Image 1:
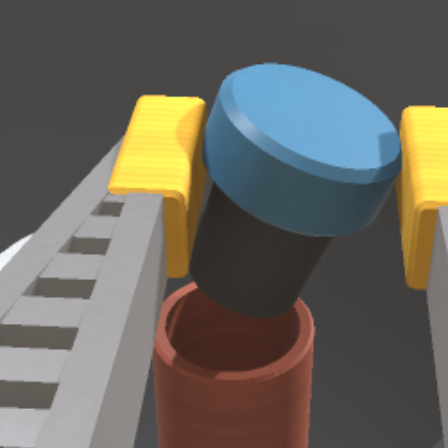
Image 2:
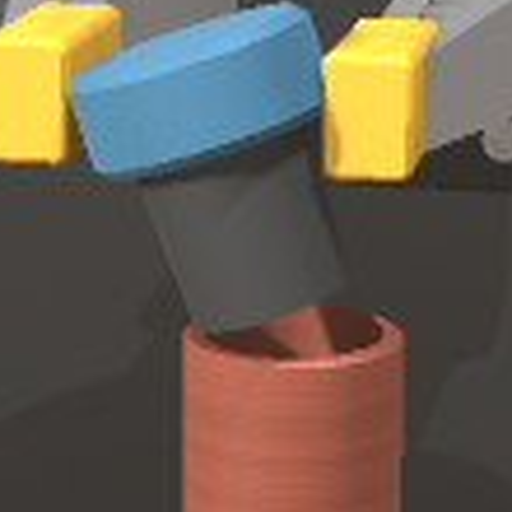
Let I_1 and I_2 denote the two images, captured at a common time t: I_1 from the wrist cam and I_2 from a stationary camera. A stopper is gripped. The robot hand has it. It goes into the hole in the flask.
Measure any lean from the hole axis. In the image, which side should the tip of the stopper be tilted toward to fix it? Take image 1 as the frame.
Right
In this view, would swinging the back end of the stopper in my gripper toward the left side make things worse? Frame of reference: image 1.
No
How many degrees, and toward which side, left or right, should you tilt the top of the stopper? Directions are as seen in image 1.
19 degrees, left
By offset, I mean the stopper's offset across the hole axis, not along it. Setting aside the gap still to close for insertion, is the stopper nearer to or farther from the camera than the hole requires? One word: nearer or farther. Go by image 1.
farther
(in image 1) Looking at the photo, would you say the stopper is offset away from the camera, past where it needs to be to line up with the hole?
Yes
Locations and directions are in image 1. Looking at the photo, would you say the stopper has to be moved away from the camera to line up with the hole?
No
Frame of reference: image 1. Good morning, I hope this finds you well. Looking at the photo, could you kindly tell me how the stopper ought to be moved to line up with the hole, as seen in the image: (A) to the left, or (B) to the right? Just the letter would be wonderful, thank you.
A
